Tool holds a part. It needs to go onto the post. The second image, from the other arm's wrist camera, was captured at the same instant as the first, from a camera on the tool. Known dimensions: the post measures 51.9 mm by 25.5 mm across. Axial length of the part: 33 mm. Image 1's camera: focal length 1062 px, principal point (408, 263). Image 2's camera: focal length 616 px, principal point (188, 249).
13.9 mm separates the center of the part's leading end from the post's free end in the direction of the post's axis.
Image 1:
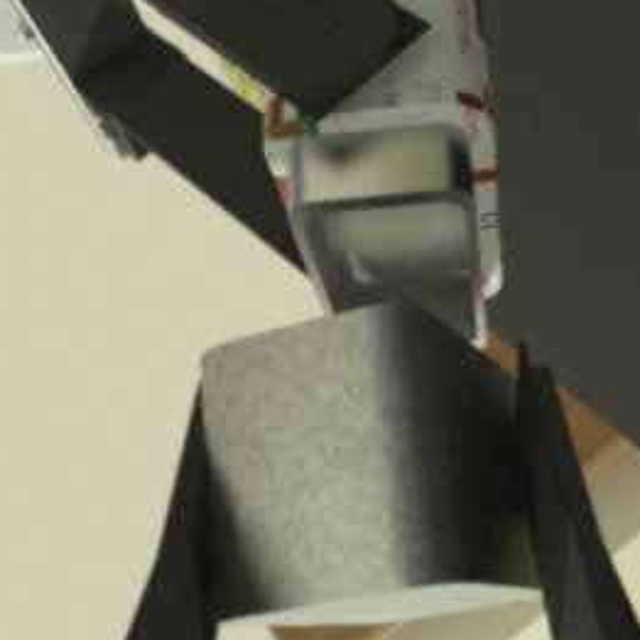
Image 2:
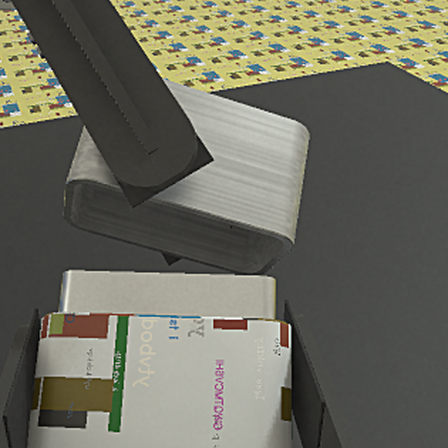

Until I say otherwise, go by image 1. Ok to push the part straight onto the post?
Not yet. Tilt the part's tail end 5.4 deg left and 8.1 deg to the near side, pivoting on its leading end. Twist it 15.8 deg clockwise, as seen from its tail end. Shift the part 3 mm right. Then guide it straight on.
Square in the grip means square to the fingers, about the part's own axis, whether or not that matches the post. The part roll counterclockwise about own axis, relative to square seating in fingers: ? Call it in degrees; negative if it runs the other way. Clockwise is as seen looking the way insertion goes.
21.9
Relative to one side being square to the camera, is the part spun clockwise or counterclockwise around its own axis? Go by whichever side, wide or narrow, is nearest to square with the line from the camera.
Counterclockwise
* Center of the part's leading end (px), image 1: (379, 373)
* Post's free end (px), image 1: (398, 287)
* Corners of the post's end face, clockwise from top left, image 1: (282, 204), (474, 186), (487, 351), (342, 362)
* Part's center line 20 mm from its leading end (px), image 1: (397, 510)
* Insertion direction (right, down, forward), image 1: [-0.04, -0.87, 0.49]
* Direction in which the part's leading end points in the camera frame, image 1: [-0.14, -0.92, 0.36]
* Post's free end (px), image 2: (171, 287)
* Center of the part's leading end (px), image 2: (173, 232)
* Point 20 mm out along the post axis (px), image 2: (175, 215)
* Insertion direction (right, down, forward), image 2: [-0.05, 0.94, -0.33]
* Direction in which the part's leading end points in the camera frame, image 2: [-0.20, 0.90, -0.39]
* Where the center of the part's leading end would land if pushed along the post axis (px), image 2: (170, 284)
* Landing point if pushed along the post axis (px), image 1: (376, 289)
